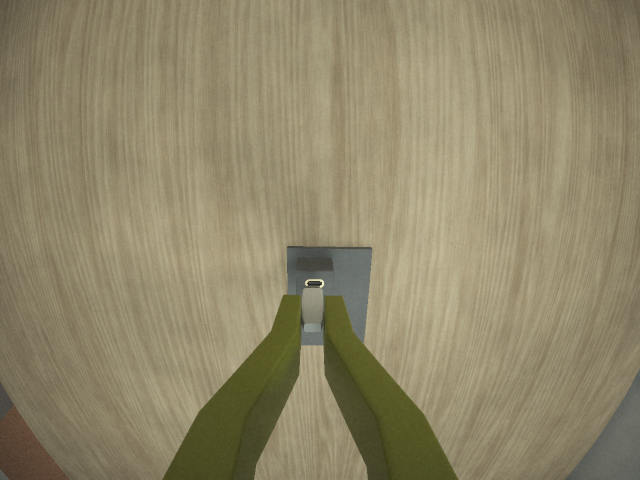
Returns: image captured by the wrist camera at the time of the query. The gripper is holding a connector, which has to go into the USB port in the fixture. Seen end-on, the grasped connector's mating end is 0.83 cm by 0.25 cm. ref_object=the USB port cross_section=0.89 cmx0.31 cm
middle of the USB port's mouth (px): (314, 283)
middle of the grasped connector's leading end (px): (312, 287)
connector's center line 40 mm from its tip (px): (312, 326)
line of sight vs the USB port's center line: 25°
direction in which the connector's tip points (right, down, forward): [-0.02, -0.30, 0.95]
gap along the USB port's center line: 9 mm
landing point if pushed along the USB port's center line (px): (312, 280)
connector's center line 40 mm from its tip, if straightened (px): (312, 326)
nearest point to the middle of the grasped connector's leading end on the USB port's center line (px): (314, 289)

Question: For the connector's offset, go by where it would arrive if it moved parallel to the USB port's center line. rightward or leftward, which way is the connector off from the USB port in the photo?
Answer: leftward

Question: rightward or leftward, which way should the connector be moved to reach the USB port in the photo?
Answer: rightward

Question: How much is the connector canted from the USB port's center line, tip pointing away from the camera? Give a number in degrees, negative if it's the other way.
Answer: 0

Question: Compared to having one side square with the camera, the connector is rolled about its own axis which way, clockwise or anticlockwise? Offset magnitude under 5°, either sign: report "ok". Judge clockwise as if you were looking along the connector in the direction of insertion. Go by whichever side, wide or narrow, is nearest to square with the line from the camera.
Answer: ok
